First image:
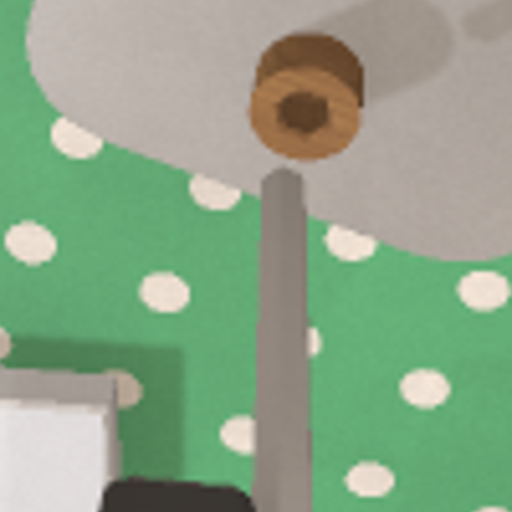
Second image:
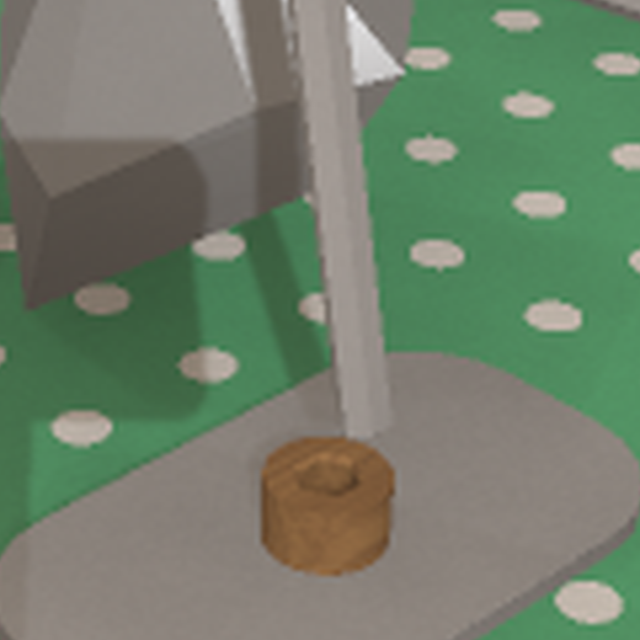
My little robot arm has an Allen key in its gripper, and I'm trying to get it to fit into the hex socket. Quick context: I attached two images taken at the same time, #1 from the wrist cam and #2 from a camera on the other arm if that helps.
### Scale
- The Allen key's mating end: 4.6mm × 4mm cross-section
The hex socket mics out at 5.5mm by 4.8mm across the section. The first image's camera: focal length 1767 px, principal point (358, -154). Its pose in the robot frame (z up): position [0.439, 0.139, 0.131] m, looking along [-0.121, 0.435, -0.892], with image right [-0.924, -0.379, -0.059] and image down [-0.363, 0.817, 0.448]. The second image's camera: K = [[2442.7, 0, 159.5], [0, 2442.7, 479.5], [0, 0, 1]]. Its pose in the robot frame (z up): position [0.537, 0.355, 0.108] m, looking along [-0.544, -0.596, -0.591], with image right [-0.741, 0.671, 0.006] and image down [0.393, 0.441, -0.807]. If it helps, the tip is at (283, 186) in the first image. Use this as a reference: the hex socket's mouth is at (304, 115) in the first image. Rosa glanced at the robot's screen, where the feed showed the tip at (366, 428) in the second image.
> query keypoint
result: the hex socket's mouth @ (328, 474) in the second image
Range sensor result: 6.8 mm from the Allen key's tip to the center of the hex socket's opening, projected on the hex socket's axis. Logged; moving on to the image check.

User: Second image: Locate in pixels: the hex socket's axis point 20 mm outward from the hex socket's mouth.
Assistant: (339, 273)

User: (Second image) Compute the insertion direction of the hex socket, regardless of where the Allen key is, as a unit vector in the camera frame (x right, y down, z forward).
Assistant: [-0.01, 0.81, 0.59]

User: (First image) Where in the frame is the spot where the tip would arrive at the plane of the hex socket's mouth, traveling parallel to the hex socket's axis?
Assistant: (290, 144)

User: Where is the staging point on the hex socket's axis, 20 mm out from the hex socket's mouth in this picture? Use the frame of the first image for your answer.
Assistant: (285, 244)

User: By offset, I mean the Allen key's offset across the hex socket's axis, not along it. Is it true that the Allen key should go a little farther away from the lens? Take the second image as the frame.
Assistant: Yes

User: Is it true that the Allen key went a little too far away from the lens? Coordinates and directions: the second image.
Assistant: No

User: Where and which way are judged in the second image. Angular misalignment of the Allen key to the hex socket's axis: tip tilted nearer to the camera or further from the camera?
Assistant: nearer

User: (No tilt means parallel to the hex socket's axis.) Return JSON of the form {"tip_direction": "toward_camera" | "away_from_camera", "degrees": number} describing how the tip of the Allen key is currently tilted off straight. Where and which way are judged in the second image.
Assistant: {"tip_direction": "toward_camera", "degrees": 9}

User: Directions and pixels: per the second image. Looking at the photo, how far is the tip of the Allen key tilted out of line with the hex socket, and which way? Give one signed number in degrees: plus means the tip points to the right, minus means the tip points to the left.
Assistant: 9°

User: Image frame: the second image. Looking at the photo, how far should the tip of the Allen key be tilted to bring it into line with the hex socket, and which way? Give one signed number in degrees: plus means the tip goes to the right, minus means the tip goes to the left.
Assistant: -9°

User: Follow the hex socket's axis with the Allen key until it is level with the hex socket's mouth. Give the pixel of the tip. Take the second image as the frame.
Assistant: (361, 494)

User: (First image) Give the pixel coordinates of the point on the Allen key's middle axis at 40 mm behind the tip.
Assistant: (282, 416)

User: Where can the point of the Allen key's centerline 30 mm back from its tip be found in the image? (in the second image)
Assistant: (325, 80)

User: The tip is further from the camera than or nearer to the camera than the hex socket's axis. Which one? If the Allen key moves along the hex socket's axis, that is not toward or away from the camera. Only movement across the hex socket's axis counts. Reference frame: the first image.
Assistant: further

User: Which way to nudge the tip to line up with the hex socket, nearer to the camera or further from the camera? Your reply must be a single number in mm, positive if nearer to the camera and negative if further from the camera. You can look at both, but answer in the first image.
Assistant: 4

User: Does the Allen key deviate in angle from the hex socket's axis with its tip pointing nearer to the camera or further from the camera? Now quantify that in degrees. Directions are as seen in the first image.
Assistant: further, 13 deg

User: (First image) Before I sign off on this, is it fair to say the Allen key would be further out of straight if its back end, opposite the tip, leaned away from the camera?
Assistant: No
